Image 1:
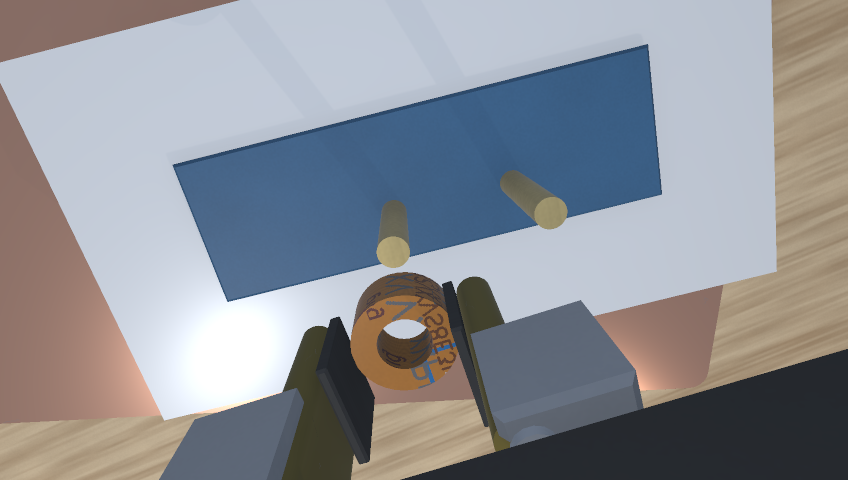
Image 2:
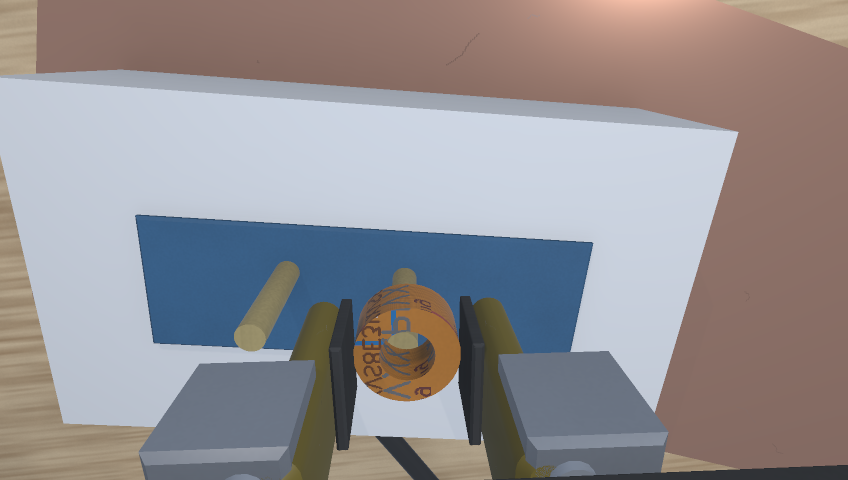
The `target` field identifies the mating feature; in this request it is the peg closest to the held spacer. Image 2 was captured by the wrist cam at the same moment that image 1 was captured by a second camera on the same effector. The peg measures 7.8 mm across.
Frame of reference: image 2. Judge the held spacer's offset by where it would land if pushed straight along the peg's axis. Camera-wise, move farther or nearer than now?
Farther

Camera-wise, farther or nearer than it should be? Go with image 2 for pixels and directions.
Nearer

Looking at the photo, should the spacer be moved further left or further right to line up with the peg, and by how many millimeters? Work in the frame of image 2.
Further left, 0.9 mm
